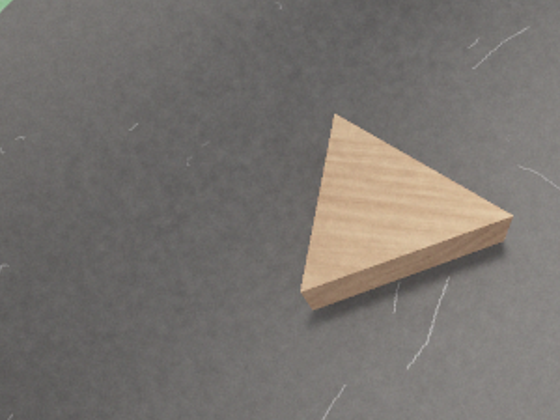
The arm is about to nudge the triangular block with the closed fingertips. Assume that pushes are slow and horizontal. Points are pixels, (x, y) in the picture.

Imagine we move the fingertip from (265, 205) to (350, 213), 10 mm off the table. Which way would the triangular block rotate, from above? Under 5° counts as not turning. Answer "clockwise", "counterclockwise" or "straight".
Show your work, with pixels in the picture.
In the picture, it goes mostly right.
The center of mass is at (384, 217).
The push's line passes through the center of mass.
Pushing right, through the center of mass, slides it with almost no turn.
Answer: straight
